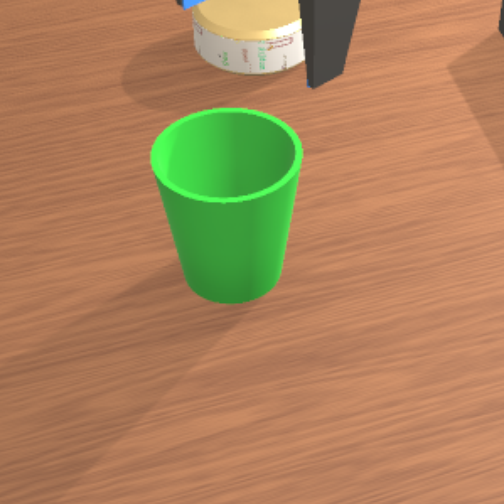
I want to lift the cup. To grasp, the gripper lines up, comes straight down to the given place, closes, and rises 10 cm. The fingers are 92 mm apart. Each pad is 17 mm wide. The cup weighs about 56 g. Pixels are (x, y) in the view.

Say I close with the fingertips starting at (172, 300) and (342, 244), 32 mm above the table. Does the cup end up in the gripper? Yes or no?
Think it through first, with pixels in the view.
Way in: clear.
The fingers overlap it by 47 mm from their tips.
They meet a corner or a slope.
That's too steep for friction to hold.
Answer: No
